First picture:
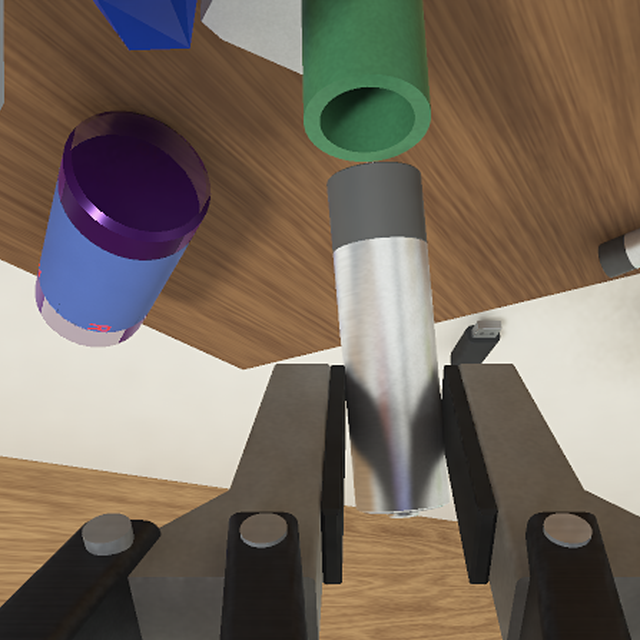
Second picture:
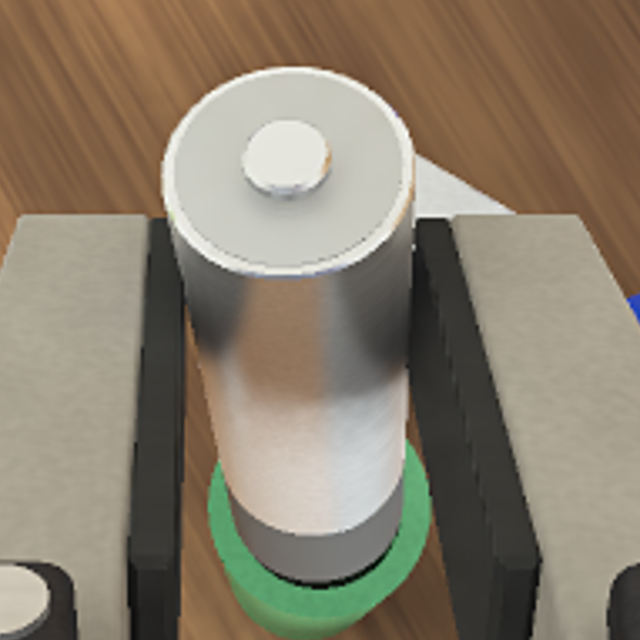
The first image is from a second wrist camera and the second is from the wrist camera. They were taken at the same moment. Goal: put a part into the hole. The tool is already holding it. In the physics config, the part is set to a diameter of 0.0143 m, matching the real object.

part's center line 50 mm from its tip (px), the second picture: (287, 165)
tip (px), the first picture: (373, 177)
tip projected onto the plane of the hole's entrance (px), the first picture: (370, 118)
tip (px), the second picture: (316, 501)
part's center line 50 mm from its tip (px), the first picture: (403, 507)

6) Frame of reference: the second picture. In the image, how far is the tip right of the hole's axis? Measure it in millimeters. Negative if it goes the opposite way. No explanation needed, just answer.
-1
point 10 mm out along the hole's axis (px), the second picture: (322, 492)
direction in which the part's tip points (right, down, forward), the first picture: [-0.09, -1.00, -0.01]

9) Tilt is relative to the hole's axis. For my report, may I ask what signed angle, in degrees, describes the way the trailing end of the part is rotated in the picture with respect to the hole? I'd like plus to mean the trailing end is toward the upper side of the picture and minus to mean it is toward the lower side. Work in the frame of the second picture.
+16°

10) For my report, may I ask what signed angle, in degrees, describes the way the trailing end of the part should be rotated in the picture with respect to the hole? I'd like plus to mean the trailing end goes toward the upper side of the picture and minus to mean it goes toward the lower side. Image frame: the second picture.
-16°

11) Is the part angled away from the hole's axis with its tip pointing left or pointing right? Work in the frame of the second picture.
right

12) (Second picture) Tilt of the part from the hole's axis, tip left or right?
right
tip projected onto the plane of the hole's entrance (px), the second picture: (313, 515)
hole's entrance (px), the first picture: (367, 121)
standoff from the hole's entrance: 11 mm
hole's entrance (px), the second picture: (319, 505)

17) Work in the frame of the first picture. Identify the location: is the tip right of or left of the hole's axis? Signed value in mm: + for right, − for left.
1
